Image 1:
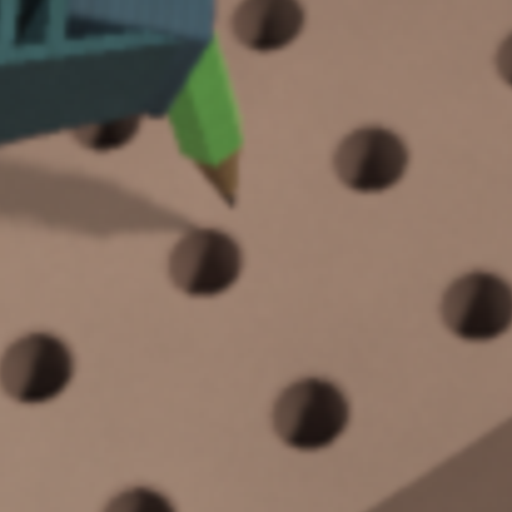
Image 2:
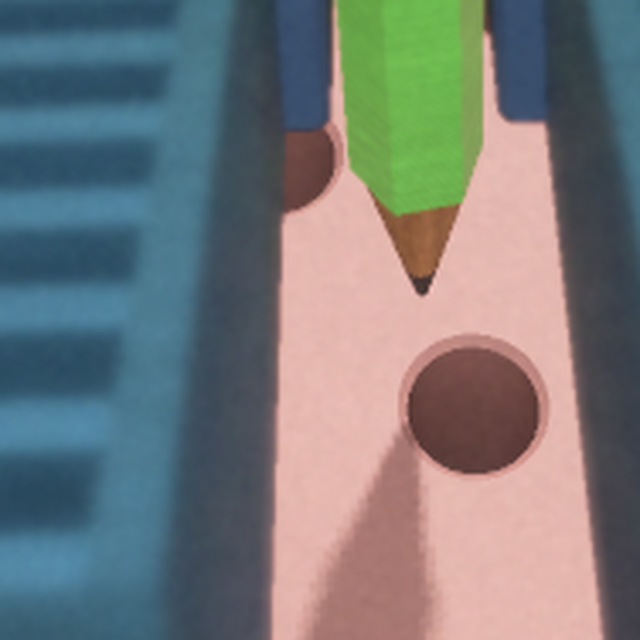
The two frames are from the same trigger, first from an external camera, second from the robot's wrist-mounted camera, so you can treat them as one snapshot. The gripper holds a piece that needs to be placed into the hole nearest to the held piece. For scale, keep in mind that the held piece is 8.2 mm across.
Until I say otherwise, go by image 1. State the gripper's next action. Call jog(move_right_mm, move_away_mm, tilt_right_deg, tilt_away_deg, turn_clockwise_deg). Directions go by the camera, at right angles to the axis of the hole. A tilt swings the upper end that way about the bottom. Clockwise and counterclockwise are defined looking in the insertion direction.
jog(-4.7, -1.9, 1, -1, 0)
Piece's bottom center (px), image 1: [232, 205]
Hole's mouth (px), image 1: [204, 260]
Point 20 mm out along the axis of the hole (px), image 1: [182, 181]
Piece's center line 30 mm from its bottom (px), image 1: [192, 77]
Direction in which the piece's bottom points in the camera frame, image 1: [0.12, 0.60, 0.79]
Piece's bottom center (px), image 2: [422, 290]
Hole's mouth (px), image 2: [473, 405]
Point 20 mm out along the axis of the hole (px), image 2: [476, 247]
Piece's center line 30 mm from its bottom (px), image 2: [411, 37]
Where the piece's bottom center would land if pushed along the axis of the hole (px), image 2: [422, 348]
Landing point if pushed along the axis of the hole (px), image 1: [239, 235]
